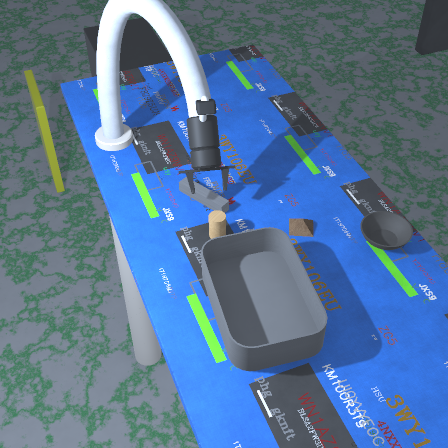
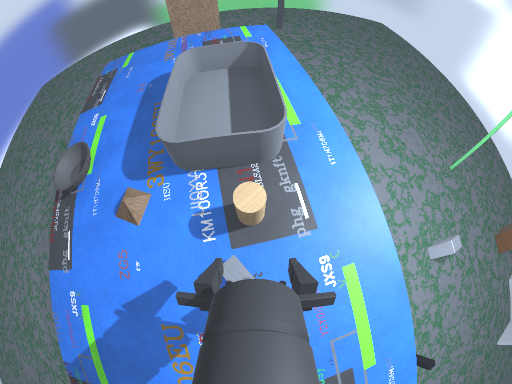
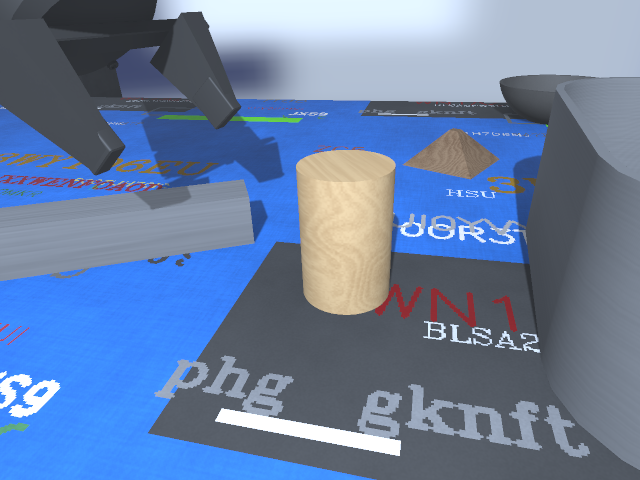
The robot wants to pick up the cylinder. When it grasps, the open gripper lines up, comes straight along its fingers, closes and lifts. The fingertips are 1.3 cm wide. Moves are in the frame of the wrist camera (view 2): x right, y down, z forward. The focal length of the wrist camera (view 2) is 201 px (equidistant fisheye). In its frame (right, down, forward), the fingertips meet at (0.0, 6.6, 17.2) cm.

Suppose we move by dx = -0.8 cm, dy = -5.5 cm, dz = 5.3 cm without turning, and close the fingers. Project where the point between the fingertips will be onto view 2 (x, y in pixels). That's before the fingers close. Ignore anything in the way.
(249, 201)

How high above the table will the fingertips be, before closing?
3.1 cm

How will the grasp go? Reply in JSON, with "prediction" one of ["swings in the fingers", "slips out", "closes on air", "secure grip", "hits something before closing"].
{"prediction": "secure grip"}
